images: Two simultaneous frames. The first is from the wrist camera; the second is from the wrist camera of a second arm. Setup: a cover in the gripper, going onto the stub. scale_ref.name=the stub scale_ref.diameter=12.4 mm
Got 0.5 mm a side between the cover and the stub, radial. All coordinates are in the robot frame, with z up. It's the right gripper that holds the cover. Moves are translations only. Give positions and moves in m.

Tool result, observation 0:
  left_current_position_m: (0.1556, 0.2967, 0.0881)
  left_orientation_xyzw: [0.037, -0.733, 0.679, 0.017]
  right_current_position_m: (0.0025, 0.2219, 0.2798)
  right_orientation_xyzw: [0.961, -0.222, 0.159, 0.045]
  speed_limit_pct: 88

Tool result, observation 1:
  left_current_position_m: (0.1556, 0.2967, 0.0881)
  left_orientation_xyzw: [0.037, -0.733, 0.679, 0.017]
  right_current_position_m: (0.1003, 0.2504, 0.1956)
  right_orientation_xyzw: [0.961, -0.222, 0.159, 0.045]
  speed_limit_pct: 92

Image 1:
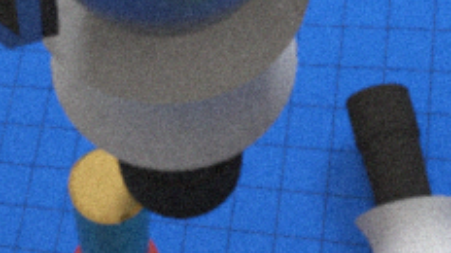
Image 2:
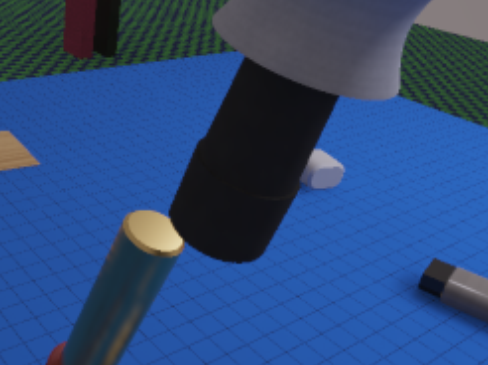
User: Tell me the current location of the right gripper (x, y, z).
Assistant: (0.1003, 0.2504, 0.1956)
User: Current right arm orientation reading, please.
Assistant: [0.961, -0.222, 0.159, 0.045]
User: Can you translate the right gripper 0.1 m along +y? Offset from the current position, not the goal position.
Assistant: (0.0000, 0.1000, 0.0000)
